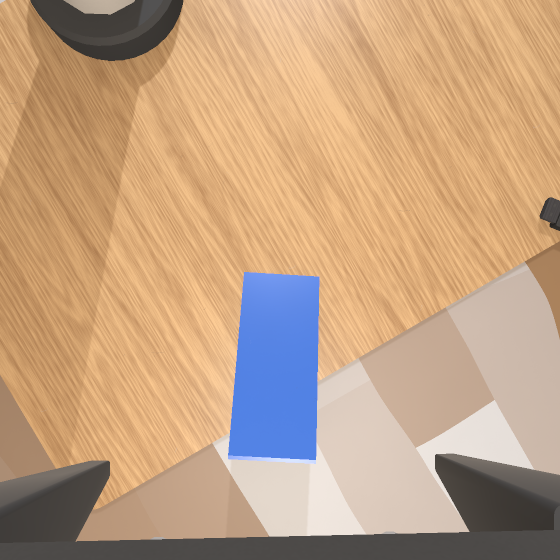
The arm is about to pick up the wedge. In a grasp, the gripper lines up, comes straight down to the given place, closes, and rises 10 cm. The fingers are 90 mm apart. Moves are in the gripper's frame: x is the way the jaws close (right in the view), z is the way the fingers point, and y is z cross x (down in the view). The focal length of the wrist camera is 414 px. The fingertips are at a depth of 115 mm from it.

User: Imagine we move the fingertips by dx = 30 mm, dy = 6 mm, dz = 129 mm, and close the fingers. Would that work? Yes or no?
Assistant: No

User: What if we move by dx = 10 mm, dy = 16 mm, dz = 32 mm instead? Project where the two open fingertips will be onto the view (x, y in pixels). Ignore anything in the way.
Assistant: (174, 470) and (427, 464)
